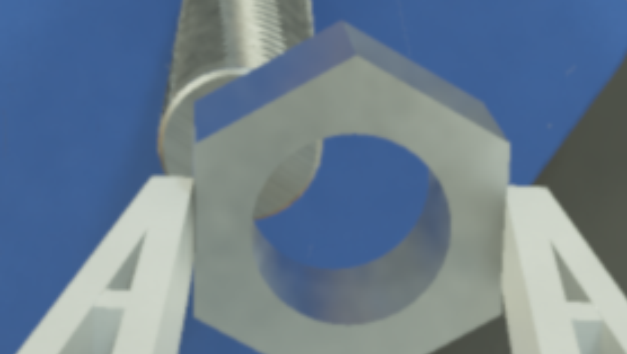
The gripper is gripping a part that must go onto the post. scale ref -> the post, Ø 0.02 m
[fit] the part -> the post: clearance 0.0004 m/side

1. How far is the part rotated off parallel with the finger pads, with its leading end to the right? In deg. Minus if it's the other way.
-5

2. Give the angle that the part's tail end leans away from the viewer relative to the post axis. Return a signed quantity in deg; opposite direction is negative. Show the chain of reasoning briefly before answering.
If it were straight, the part would be seen about 21° from end-on
It's seen about 18° from end-on
Its tail end leans 21 - 18 = 3° toward the viewer, so its leading end points away from the viewer
Answer: -3

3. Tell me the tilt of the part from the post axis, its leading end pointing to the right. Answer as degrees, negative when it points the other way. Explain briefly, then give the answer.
Leading end at [337, 181]
10 mm back along its center line: [345, 209]
If it were straight, that would be at [340, 214]
The difference has a component of 5.0 px to the right
At about 9.4 px/mm, that's 5.0 / 9.4 = 0.5 mm
Its tail end leans asin(0.5 / 10) = 3° that way, so its leading end points to the left
Answer: -3

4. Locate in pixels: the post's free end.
[239, 147]

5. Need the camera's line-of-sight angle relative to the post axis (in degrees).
19°

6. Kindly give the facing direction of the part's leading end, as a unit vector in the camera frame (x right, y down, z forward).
[-0.10, -0.25, 0.96]

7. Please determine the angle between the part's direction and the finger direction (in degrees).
8°

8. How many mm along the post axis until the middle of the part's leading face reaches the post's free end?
11.9 mm

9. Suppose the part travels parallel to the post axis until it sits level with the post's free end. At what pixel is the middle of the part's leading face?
[333, 146]
